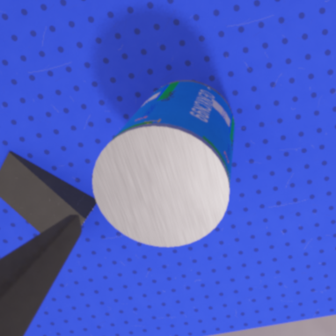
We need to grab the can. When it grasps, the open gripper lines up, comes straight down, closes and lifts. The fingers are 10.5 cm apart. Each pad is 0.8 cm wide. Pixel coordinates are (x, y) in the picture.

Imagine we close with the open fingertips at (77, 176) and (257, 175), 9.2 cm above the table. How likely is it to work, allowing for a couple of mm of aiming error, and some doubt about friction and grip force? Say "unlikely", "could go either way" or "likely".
likely
